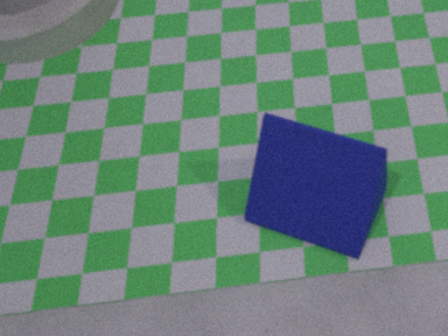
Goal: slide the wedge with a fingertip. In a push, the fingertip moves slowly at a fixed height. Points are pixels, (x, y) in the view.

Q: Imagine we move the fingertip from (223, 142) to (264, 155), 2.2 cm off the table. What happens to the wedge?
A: It slides along with almost no turn.
